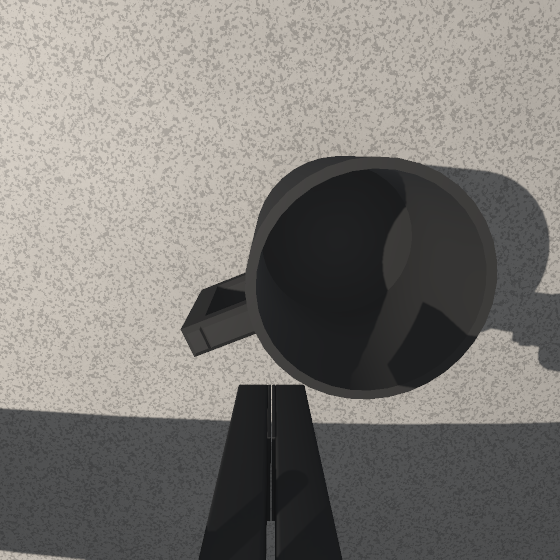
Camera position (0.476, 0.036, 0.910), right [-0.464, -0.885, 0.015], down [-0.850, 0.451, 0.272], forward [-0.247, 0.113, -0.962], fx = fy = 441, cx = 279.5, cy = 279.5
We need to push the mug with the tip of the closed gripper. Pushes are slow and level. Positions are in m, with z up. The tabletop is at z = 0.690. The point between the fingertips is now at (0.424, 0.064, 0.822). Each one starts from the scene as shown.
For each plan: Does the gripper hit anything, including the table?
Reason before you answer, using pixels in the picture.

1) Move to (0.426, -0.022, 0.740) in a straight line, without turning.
Path of the gripper's tip: (271, 421) to (467, 200)
Height above the table: 0.132 m to 0.050 m
After 0.086 m, a finger hits the mug at (470, 219).
Answer: Yes.

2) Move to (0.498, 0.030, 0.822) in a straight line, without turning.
Path of the gripper's tip: (271, 421) to (245, 22)
Height above the table: 0.132 m to 0.132 m
Nothing is in the way.
Answer: No.

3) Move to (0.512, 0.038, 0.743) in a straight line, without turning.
Path of the gripper's tip: (271, 421) to (219, 61)
Height above the table: 0.132 m to 0.053 m
Nothing is in the way.
Answer: No.
